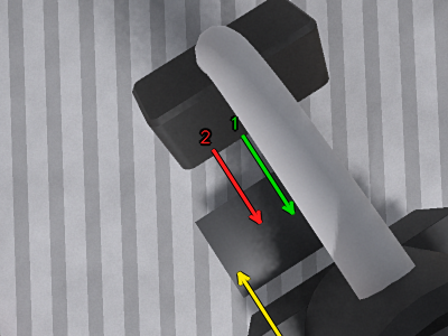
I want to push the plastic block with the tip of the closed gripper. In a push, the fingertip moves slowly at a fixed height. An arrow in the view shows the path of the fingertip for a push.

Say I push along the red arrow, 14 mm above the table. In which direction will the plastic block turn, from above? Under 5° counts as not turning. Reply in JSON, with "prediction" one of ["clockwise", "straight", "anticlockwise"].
{"prediction": "straight"}
